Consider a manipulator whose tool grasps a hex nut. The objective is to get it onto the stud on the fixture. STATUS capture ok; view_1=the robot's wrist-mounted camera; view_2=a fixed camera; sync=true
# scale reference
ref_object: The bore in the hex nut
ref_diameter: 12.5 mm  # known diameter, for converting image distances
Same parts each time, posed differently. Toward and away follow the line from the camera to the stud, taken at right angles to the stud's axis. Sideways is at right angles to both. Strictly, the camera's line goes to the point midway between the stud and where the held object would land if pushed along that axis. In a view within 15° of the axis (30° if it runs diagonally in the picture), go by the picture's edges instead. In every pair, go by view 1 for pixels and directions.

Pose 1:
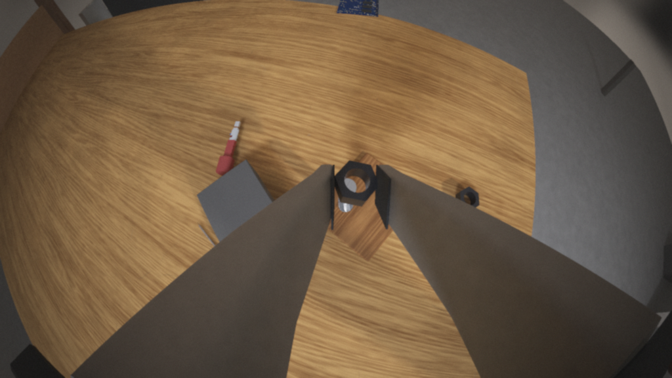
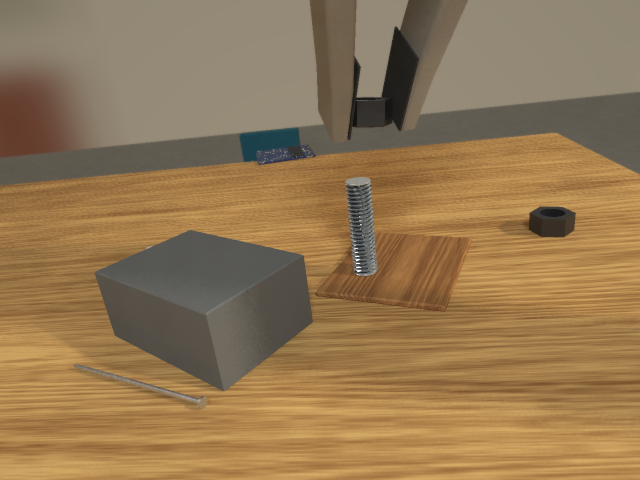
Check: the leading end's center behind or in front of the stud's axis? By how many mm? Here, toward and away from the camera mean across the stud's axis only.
8.9 mm in front

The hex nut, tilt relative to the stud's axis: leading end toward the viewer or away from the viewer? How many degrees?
1° toward

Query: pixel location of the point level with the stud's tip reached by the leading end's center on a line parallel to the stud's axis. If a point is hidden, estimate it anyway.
[351, 200]

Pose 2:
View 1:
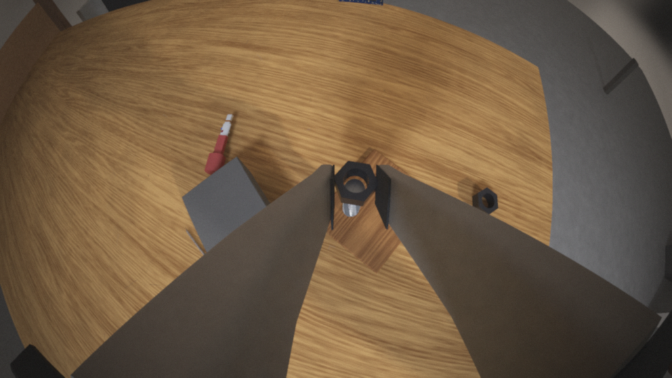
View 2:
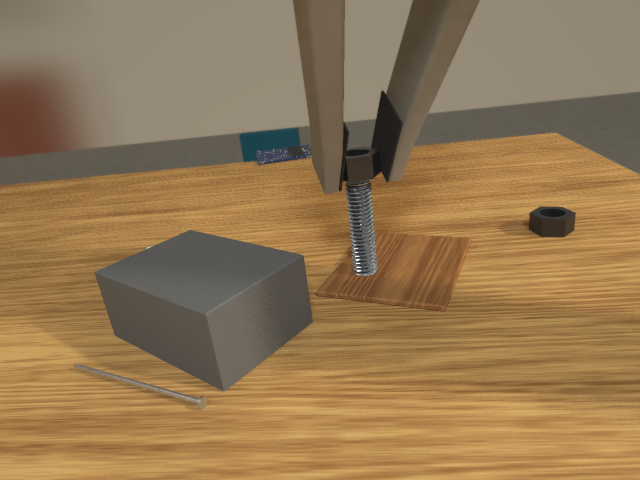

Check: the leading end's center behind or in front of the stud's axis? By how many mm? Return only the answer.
0.1 mm in front

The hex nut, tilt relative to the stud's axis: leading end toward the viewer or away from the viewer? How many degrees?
0°

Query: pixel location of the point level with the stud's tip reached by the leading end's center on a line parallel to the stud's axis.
[354, 188]

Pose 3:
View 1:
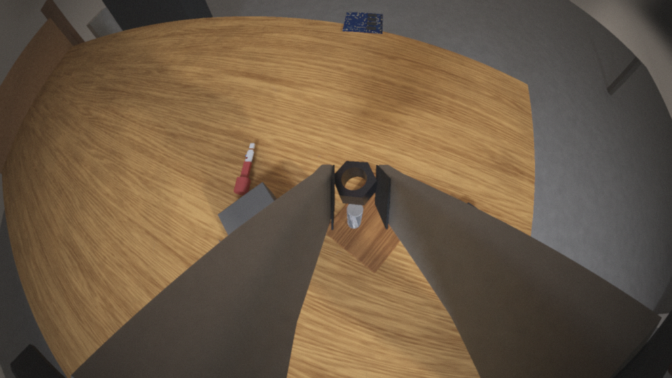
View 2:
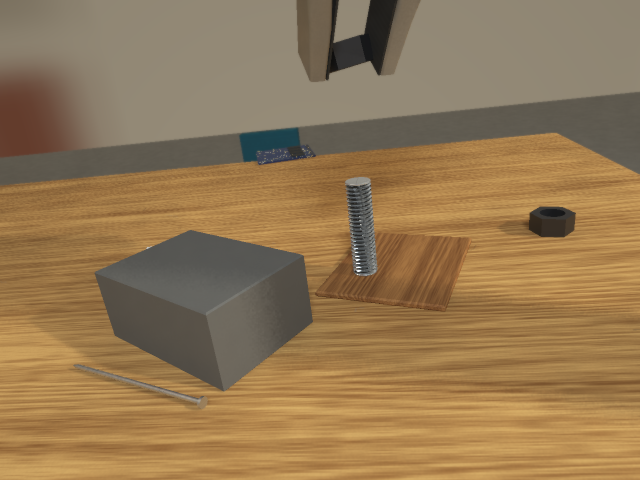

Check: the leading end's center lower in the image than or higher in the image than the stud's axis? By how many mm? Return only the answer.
1.6 mm lower

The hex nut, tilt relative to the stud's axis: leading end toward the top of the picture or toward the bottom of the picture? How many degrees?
6° down

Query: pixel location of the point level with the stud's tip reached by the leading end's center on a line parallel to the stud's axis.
[354, 210]

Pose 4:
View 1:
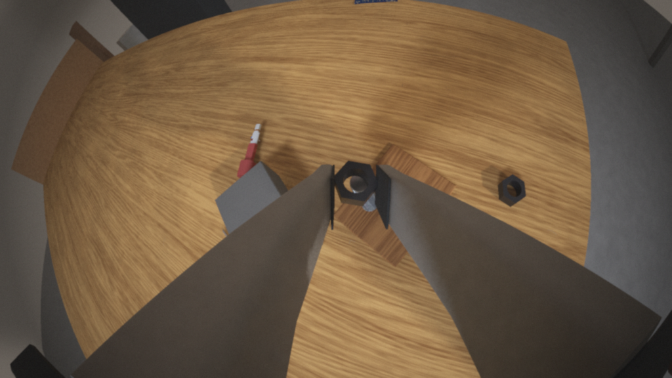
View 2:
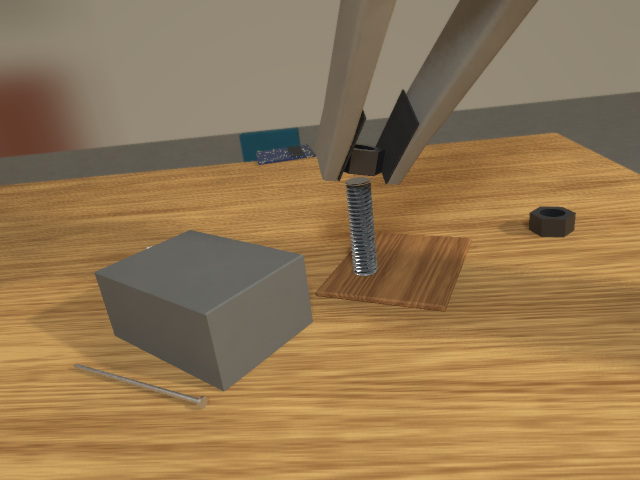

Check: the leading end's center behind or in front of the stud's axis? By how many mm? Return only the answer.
3.9 mm in front

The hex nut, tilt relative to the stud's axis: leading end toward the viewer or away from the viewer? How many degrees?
7° away

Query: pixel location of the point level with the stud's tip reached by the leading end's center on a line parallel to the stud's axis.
[356, 190]

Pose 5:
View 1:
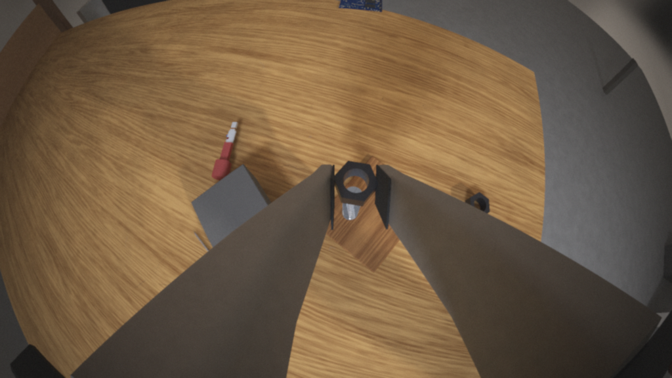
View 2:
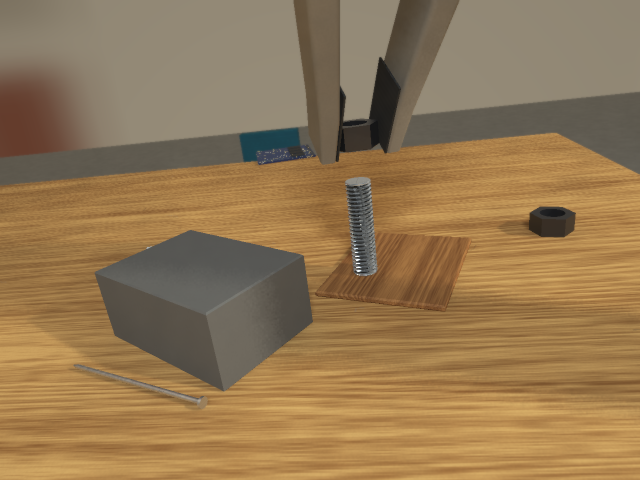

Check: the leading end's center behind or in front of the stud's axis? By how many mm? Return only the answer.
0.1 mm behind

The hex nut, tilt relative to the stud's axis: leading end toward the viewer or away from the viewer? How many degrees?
0°

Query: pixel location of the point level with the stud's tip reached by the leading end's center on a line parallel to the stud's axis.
[353, 195]
